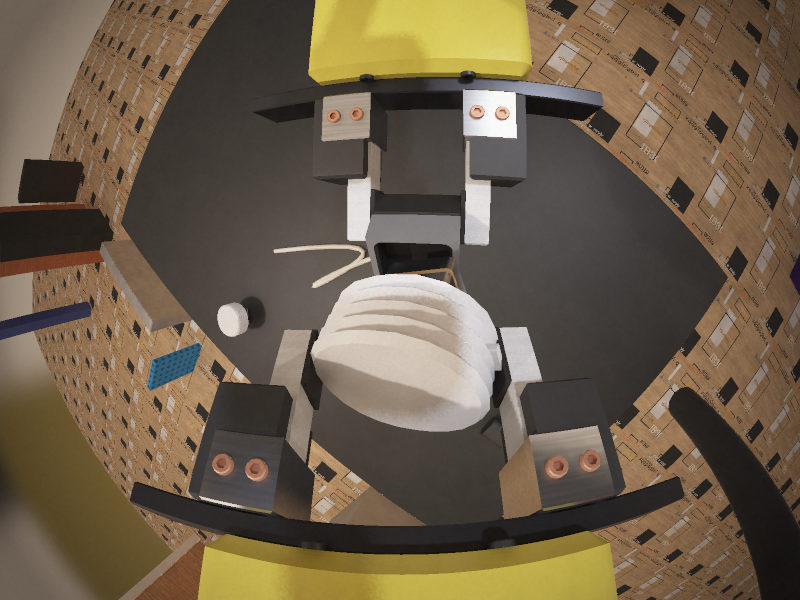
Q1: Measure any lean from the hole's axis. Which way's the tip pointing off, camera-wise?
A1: Away from the camera.

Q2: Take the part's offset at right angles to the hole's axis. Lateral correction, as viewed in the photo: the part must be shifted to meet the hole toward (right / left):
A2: Left

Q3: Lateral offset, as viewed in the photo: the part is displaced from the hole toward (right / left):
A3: Right

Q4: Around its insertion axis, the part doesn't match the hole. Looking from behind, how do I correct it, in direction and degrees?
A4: Clockwise by 18°

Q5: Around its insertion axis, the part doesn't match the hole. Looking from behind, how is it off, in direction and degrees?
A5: Counter-clockwise by 18°

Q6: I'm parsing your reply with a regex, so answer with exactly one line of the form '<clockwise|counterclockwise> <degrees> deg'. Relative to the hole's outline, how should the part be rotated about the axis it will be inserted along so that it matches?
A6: clockwise 18 deg

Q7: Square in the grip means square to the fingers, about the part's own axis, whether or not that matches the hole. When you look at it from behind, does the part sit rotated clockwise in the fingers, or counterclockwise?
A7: counterclockwise

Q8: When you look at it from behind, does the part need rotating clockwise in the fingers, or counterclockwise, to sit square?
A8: clockwise

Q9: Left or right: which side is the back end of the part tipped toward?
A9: Left

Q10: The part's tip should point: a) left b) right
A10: a

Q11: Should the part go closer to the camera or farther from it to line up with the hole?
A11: Closer

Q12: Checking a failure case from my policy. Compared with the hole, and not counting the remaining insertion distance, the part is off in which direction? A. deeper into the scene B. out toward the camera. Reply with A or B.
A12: A
